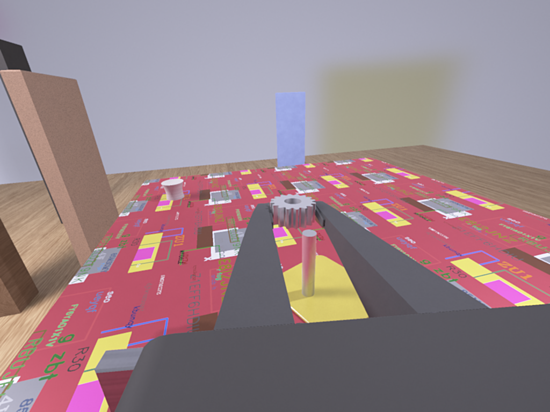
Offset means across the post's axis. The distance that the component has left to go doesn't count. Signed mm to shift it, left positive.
-12.9 mm
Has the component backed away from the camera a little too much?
No
